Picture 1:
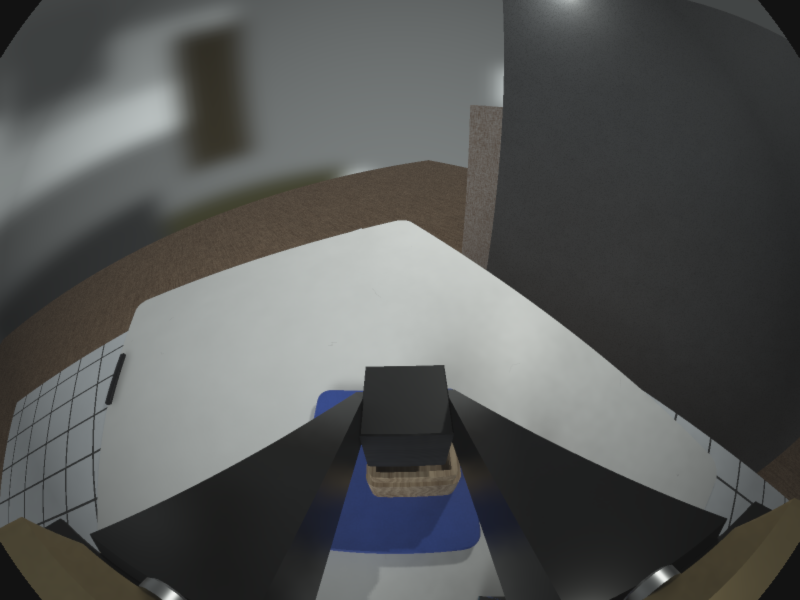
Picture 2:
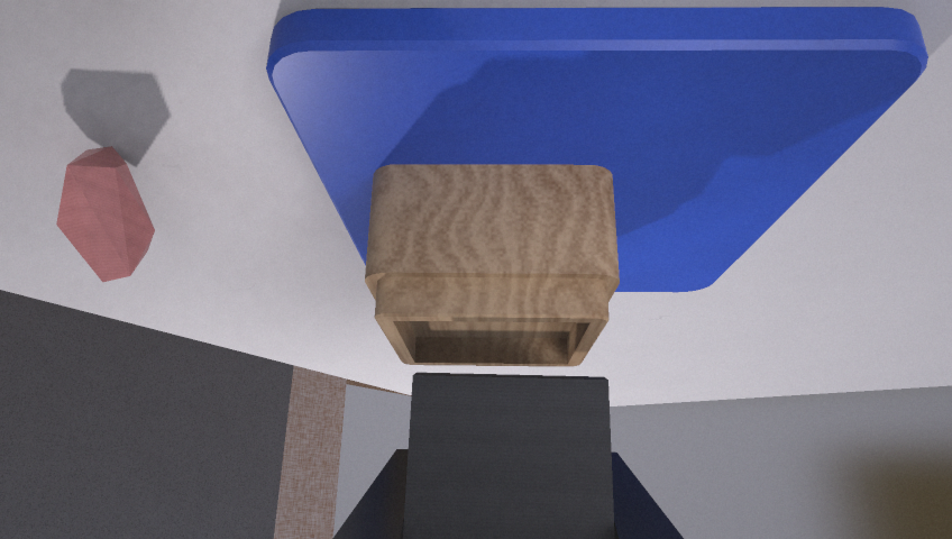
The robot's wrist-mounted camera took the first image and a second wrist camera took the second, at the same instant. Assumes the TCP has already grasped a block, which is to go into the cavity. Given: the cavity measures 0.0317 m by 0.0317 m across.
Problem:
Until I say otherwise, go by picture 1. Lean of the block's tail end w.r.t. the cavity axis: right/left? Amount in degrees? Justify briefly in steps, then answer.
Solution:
Leading end at (405, 434)
20 mm back along its center line: (405, 409)
If it were straight, that would be at (405, 410)
The difference has a component of 0.7 px right
At about 2.73 px/mm, that's 0.7 / 2.73 = 0.3 mm
Its tail end leans asin(0.3 / 20) = 1° that way, so its leading end points left
=> 1° right
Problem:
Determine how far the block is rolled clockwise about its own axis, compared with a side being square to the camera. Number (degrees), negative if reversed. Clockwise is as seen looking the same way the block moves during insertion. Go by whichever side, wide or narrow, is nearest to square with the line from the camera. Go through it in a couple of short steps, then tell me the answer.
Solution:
Across its leading end, its midline runs from (371, 434) to (440, 433)
Square to the camera, that would run from (371, 433) to (440, 433)
So it's rolled about 1° counterclockwise
=> -1
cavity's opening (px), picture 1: (412, 439)
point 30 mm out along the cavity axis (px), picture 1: (413, 404)
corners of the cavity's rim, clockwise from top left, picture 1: (378, 410), (444, 408), (451, 469), (375, 472)
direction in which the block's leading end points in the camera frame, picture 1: [0.01, 0.81, 0.59]
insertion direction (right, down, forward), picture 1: [0.03, 0.80, 0.60]
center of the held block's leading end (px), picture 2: (507, 388)
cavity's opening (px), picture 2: (491, 345)
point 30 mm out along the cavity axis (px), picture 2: (489, 520)
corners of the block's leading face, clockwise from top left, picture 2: (416, 372), (604, 376), (579, 401), (432, 397)
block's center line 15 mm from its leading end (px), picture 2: (506, 477)
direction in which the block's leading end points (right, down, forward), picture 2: [0.03, -0.94, 0.33]
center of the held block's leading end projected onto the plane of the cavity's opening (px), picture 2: (507, 343)
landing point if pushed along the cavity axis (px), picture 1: (406, 442)
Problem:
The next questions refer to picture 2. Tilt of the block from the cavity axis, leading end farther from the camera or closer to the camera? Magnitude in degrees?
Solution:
1° closer
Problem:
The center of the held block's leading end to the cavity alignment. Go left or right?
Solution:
left
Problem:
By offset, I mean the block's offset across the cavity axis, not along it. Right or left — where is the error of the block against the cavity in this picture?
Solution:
Right
